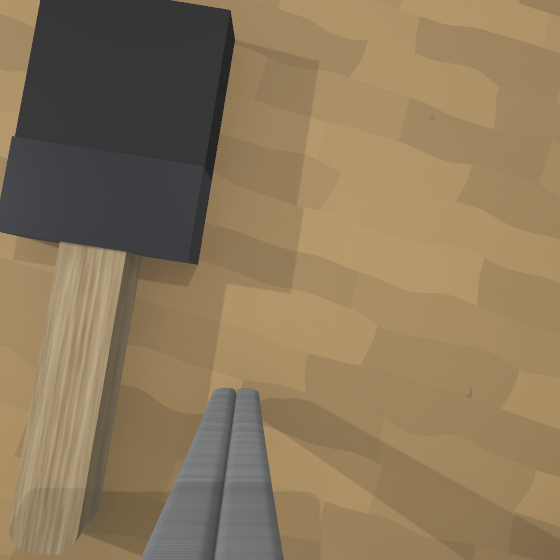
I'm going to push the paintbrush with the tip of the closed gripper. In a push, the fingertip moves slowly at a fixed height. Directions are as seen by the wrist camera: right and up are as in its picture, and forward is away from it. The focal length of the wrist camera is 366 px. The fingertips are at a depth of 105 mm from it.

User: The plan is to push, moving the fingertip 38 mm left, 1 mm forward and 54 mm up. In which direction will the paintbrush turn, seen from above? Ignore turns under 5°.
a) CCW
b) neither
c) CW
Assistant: b

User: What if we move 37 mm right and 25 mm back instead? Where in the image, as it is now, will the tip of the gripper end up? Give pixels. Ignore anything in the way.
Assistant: [391, 431]
